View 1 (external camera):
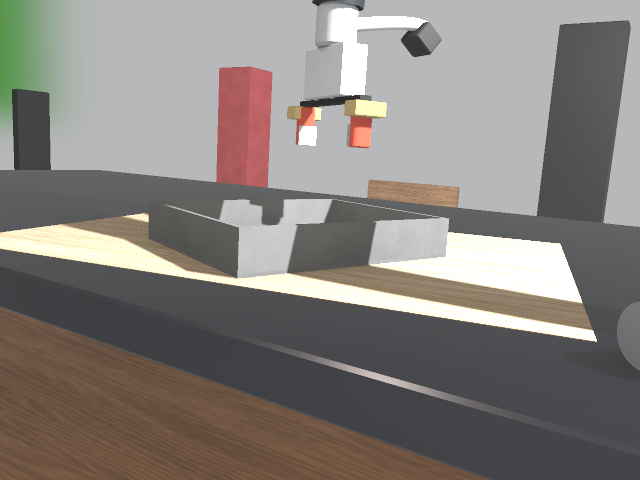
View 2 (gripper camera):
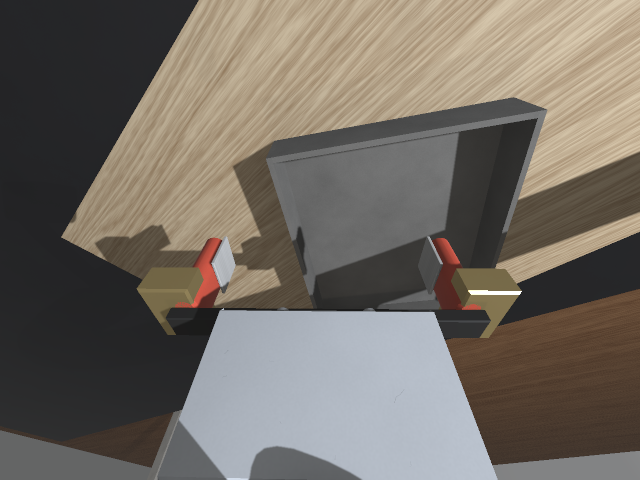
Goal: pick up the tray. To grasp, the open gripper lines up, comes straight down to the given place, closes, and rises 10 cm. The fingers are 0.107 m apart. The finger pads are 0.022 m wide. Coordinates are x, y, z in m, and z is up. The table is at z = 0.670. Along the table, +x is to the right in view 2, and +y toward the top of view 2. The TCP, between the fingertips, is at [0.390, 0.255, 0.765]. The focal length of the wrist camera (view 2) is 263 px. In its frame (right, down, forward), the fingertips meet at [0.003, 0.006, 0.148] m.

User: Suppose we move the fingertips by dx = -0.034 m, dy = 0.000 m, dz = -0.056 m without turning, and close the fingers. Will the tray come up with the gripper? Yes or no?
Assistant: No

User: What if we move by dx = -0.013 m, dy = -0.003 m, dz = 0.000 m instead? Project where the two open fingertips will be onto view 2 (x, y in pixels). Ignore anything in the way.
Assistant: [210, 254] and [397, 255]

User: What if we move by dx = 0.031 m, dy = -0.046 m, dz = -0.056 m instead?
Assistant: [298, 248] and [425, 249]

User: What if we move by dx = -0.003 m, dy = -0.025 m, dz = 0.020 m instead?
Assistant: [225, 308] and [415, 309]

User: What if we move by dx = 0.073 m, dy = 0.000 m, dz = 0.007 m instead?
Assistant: [362, 260] and [562, 261]

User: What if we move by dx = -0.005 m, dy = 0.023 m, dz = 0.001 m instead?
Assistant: [210, 217] and [422, 217]

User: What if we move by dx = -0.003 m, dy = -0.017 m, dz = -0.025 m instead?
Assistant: [242, 245] and [400, 245]

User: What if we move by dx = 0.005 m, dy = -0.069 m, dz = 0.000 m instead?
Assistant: [258, 321] and [406, 323]

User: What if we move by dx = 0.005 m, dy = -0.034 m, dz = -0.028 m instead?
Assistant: [258, 260] and [405, 260]
